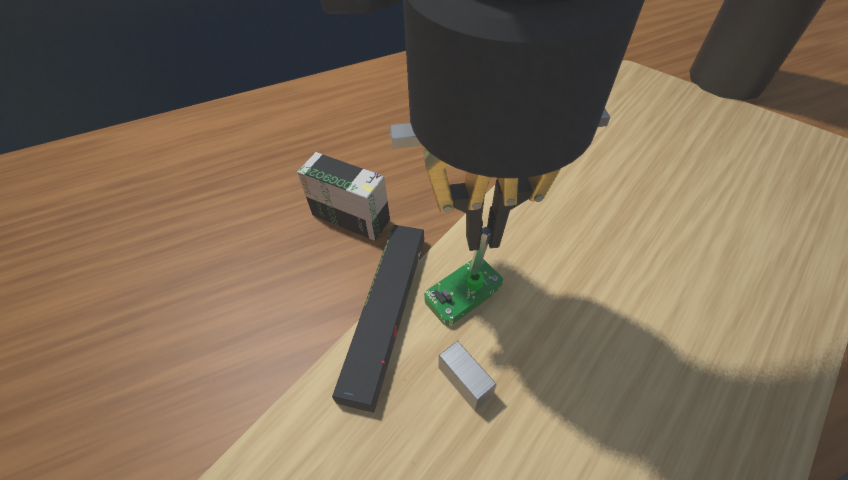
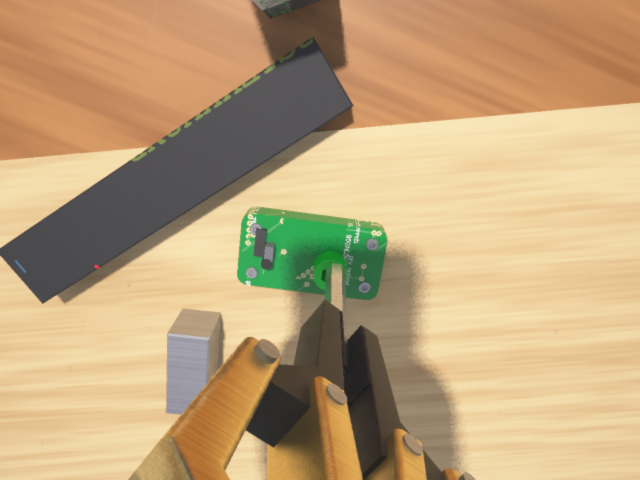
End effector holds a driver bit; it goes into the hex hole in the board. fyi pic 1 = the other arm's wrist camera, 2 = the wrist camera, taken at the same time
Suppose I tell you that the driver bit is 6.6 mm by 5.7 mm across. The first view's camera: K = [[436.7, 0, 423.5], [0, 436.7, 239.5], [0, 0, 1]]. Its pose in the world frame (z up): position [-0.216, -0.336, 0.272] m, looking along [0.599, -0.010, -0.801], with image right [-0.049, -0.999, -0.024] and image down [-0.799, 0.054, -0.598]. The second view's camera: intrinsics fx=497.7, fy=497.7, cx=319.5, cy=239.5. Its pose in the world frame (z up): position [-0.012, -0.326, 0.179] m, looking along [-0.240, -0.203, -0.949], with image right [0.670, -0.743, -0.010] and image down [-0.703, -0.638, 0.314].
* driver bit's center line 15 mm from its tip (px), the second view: [335, 293]
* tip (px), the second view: [335, 270]
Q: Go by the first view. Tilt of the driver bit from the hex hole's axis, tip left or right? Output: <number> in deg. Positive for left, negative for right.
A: 5
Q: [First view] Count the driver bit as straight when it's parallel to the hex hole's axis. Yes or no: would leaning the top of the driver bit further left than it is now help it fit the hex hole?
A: yes
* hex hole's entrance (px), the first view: [475, 276]
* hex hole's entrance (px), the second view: [330, 276]
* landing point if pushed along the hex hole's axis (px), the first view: [473, 272]
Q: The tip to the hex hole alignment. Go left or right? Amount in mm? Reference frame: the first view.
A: 1.3 mm right
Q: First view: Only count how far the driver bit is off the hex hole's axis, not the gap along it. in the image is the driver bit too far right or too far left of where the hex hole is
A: too far left
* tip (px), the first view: [473, 271]
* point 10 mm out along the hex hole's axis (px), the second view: [330, 287]
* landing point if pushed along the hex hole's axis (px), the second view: [335, 268]
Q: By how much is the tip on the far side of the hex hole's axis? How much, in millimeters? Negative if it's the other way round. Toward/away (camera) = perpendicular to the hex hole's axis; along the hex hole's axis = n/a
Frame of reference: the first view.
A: 3.1
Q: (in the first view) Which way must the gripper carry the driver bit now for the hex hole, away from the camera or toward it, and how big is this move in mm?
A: Toward the camera, 3.1 mm.
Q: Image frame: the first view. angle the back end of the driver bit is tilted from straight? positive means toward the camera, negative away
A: +5°
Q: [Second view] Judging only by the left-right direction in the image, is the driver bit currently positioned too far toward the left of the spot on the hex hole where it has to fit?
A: No
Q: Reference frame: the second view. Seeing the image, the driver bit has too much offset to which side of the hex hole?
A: The right
